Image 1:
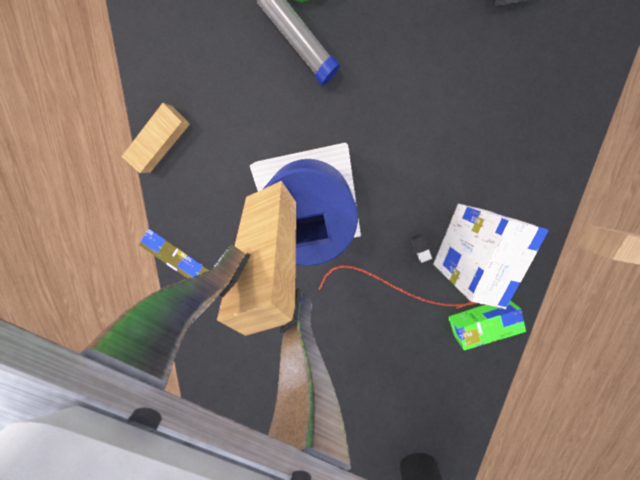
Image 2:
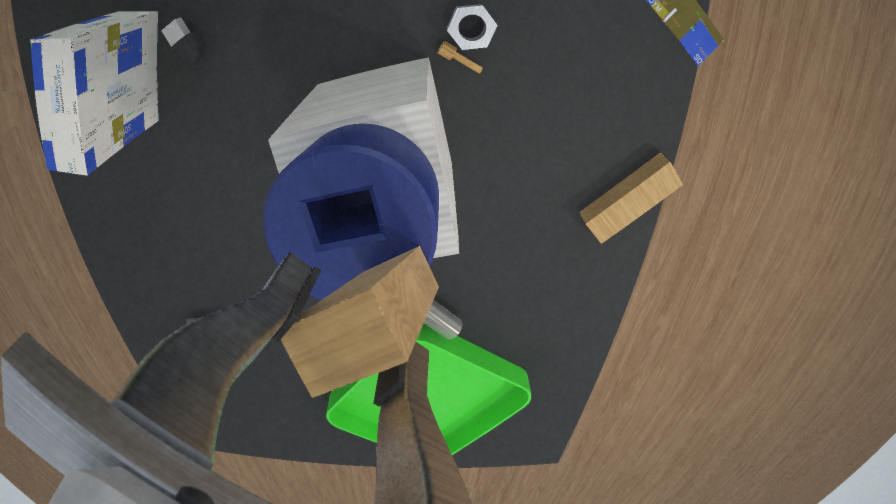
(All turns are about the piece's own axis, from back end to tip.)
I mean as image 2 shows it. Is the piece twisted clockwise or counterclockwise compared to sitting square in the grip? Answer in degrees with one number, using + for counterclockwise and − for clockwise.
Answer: -25
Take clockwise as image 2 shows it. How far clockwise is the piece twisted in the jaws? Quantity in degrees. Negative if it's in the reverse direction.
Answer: 25
